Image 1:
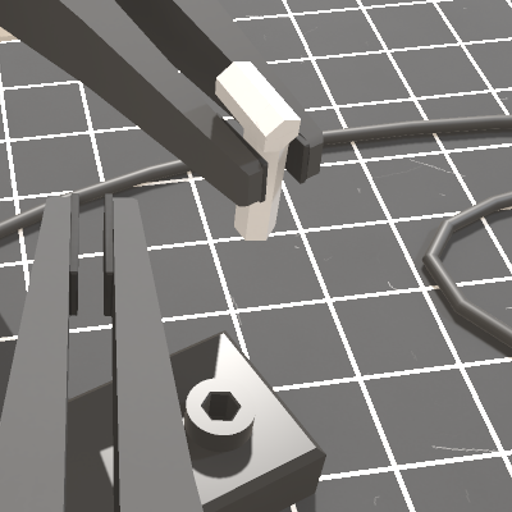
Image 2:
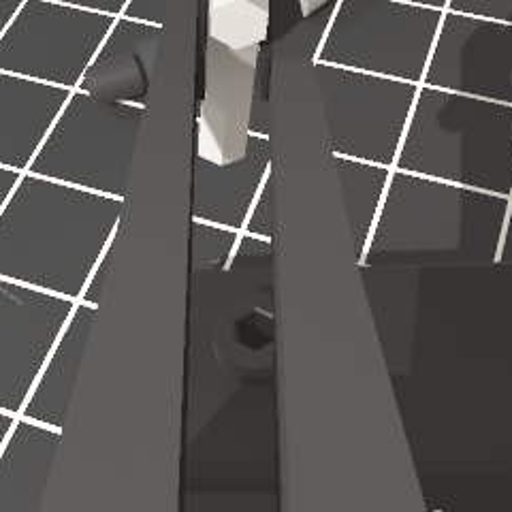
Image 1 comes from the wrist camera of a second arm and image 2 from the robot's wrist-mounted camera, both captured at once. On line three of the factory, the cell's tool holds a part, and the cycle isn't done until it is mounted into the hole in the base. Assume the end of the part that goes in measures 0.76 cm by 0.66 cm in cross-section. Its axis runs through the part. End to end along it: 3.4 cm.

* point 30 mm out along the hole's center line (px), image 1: x=233, y=320
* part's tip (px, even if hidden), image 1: x=254, y=227
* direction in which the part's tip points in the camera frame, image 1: [0.06, 0.50, 0.86]
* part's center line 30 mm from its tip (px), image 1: x=268, y=121
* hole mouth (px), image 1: x=221, y=406
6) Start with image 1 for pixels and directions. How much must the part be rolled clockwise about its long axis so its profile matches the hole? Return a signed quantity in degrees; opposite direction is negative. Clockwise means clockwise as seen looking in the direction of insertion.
0
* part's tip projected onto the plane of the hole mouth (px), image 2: x=240, y=335
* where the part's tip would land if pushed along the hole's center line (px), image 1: x=228, y=397
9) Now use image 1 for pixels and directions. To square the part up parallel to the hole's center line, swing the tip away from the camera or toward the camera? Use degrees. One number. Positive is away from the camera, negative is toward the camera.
-11
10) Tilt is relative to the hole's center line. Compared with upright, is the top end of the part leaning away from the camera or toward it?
toward
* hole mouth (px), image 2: x=255, y=328
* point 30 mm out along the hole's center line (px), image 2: x=248, y=235
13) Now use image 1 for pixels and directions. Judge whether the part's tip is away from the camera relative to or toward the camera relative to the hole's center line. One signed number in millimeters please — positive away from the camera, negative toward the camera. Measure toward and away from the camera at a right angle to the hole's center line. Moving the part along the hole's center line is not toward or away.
+3
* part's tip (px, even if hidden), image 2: x=221, y=149
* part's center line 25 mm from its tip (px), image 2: x=235, y=7
